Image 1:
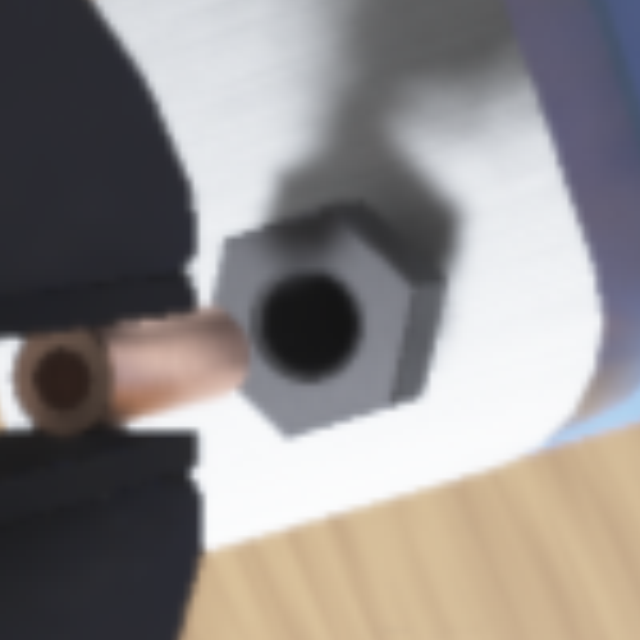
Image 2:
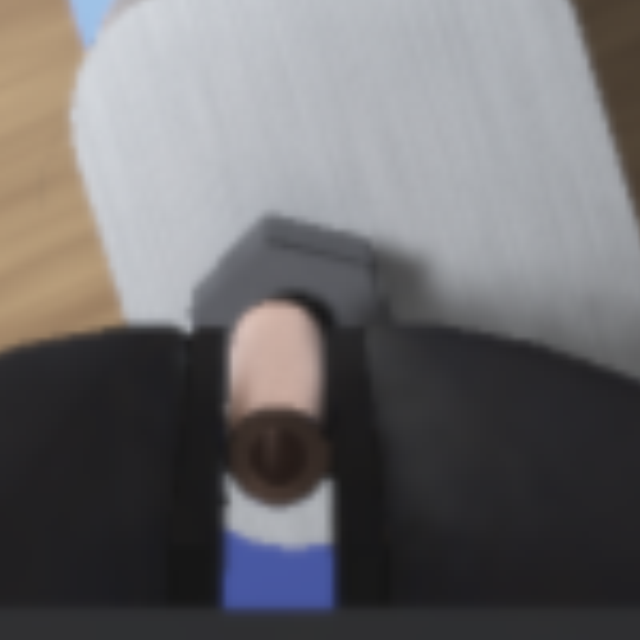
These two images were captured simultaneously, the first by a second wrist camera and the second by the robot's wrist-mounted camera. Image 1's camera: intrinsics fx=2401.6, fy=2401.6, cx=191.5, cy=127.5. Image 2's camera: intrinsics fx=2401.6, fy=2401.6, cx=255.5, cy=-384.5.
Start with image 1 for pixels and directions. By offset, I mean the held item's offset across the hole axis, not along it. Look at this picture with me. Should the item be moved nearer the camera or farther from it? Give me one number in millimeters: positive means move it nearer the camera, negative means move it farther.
+3.2 mm

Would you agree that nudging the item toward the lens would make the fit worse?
No
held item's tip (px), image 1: (201, 354)
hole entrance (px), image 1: (306, 322)
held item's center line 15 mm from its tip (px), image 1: (99, 372)
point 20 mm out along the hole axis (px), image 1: (189, 347)
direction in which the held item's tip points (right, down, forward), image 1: [0.37, 0.02, 0.93]
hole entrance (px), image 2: (295, 342)
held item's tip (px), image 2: (277, 348)
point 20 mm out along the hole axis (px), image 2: (294, 444)
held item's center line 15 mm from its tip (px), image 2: (277, 428)
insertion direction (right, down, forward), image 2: [0.02, -0.02, 1.00]
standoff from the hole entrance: 10.6 mm
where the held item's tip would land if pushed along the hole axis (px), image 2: (279, 300)
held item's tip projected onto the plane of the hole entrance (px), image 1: (262, 340)
